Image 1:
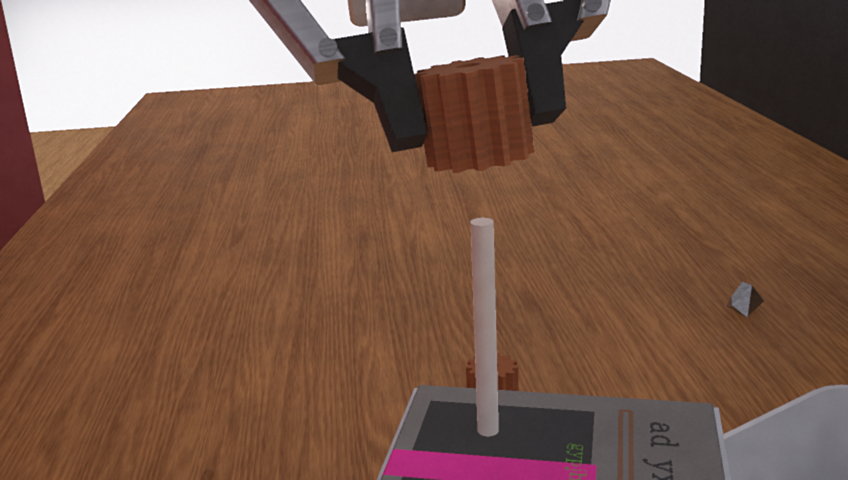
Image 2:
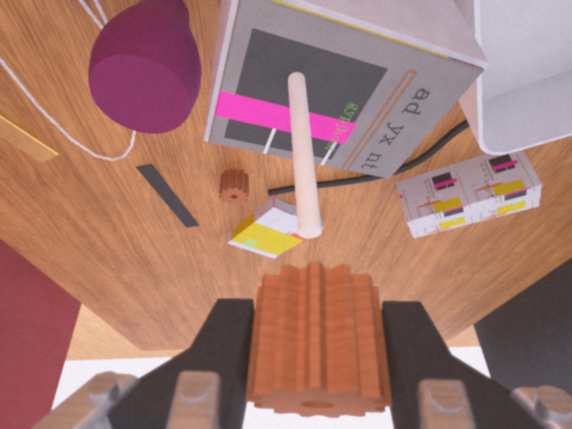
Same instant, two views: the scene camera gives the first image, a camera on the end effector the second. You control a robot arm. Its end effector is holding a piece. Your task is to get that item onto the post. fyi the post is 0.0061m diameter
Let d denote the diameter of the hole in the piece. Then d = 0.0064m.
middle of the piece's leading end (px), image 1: (480, 158)
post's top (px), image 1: (481, 221)
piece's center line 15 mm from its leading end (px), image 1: (472, 100)
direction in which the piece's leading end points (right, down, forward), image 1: [0.15, 0.94, 0.30]
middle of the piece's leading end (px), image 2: (317, 291)
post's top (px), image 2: (309, 232)
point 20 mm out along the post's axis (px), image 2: (316, 306)
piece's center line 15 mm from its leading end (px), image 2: (317, 357)
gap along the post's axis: 17 mm
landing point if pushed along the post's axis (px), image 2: (311, 229)
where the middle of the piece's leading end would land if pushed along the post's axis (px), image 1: (482, 219)

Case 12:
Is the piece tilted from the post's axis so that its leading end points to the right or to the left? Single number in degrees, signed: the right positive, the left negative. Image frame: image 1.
6

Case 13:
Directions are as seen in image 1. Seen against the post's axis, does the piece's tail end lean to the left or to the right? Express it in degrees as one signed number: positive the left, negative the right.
6

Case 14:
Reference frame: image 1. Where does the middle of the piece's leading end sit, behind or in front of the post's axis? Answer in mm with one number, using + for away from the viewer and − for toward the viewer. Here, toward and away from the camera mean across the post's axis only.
2

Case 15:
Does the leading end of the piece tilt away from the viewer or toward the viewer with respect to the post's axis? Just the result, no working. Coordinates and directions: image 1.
toward

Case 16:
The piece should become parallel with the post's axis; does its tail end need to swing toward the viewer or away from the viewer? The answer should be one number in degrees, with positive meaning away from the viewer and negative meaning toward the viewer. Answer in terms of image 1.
-3

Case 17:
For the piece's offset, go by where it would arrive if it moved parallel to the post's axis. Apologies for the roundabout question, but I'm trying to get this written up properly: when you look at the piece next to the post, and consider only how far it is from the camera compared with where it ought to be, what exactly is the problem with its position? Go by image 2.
It's too close to the camera
